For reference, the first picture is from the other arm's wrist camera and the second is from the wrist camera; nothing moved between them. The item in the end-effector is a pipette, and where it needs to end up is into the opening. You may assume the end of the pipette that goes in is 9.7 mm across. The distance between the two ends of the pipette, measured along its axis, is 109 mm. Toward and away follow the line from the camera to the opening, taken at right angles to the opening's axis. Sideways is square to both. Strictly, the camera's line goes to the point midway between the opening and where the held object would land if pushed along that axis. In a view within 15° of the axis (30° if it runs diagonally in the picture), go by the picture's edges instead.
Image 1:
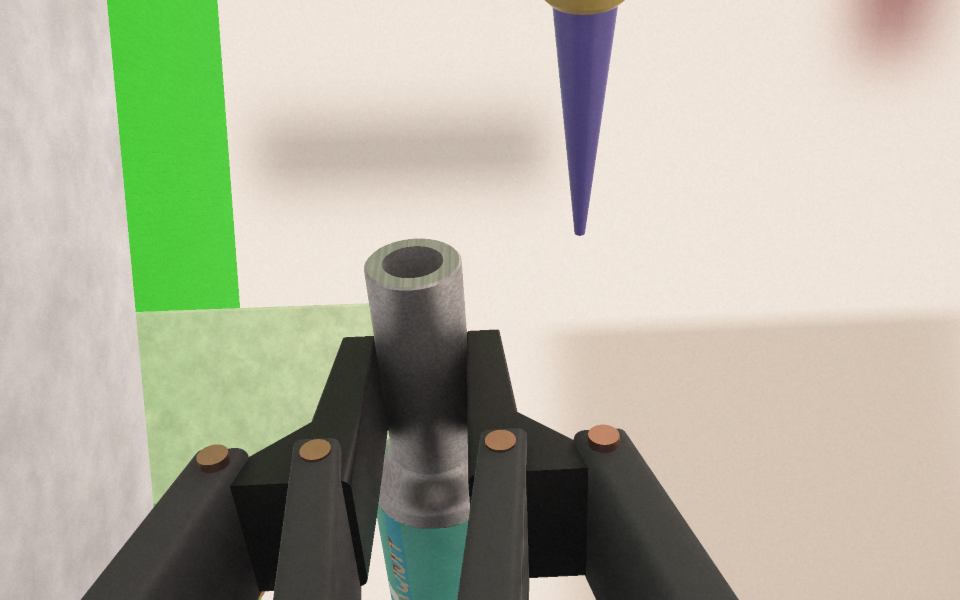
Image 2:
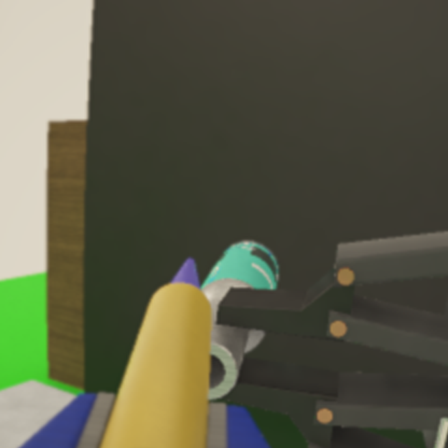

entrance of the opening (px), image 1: (412, 261)
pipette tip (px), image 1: (579, 232)
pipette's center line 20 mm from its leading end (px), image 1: (582, 134)
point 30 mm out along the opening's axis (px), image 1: (393, 93)
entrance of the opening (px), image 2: (206, 371)
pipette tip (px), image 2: (190, 262)
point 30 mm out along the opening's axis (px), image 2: (186, 418)
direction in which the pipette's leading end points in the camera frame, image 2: [0.00, -0.30, 0.95]
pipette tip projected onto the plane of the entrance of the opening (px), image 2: (190, 262)
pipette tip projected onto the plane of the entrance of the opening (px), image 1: (579, 233)
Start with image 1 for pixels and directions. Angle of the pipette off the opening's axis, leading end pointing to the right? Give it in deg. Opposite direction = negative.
1
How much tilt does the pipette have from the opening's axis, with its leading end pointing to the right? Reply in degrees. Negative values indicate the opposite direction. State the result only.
1
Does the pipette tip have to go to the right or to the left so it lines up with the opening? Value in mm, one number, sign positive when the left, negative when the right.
29.7
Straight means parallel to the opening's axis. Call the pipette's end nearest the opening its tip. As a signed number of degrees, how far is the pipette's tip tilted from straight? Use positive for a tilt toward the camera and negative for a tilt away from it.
-8°
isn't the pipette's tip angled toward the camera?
no
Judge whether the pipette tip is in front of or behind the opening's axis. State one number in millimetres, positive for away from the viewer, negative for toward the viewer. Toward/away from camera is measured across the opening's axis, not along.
7.1
